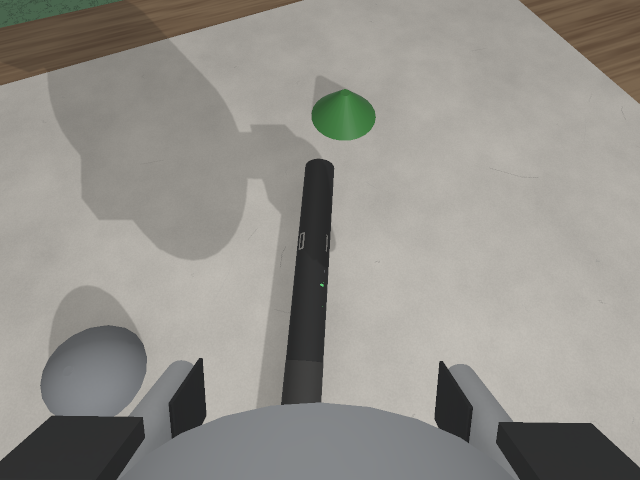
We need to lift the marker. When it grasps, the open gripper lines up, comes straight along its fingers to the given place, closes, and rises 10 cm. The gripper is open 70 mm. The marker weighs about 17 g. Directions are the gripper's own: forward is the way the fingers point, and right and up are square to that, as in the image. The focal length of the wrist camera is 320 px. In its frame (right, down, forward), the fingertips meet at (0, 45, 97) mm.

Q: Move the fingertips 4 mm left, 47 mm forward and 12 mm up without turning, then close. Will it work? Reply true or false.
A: true

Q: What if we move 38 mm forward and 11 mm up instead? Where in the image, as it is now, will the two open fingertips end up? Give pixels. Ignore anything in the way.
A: (236, 303) and (406, 305)

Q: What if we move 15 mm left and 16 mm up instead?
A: (149, 337) and (388, 340)

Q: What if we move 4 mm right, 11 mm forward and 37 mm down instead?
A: (233, 458) and (428, 460)

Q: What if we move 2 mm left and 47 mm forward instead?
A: (238, 319) and (395, 321)

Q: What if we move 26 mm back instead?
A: (162, 462) and (477, 467)
